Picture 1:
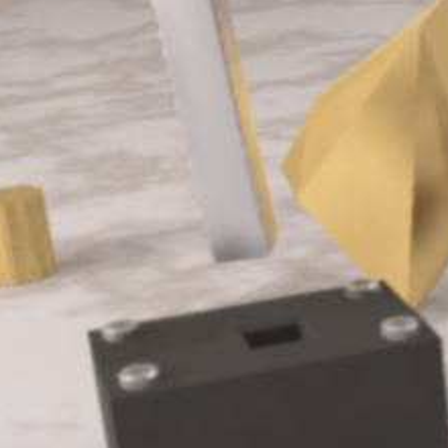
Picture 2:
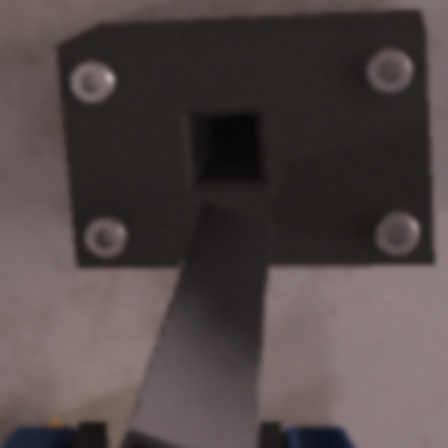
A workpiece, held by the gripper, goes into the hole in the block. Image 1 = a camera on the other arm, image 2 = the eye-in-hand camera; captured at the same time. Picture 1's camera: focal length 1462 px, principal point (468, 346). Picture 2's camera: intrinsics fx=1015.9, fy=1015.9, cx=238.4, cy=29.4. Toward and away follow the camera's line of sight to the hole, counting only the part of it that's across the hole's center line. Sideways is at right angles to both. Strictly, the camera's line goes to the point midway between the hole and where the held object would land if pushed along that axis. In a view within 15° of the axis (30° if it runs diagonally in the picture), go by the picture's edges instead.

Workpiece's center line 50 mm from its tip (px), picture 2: (191, 411)
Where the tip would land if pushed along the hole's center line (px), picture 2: (239, 217)
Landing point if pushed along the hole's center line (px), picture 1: (255, 315)
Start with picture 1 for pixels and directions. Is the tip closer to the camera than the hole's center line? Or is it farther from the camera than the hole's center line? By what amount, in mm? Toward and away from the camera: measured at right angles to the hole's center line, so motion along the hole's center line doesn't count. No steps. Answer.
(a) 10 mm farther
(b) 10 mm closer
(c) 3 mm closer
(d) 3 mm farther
a
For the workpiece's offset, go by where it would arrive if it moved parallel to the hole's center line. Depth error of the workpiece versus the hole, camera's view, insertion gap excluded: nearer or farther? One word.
farther
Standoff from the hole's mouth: 12 mm
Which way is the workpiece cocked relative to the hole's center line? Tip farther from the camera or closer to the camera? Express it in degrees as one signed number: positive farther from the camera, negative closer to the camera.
4.9
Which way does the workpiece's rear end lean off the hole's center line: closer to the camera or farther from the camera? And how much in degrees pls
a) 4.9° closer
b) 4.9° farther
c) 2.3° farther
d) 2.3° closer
a
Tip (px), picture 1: (246, 248)
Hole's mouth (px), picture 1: (276, 332)
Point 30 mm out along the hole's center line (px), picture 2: (184, 217)
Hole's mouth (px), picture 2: (224, 150)
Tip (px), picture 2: (226, 247)
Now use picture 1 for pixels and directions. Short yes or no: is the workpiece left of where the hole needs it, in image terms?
Yes
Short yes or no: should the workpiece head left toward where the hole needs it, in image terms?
No
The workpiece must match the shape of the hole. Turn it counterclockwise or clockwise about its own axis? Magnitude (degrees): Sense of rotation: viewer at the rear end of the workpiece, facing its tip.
Counterclockwise, 22.7°
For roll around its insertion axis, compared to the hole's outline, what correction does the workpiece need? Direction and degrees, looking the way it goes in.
Counterclockwise 22.7°
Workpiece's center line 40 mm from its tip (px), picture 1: (194, 22)
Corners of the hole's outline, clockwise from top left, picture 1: (240, 328), (298, 317), (313, 336), (252, 347)
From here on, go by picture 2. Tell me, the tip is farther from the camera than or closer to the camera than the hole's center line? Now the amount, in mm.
Farther, 8 mm
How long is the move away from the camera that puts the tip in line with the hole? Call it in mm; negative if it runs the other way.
-8
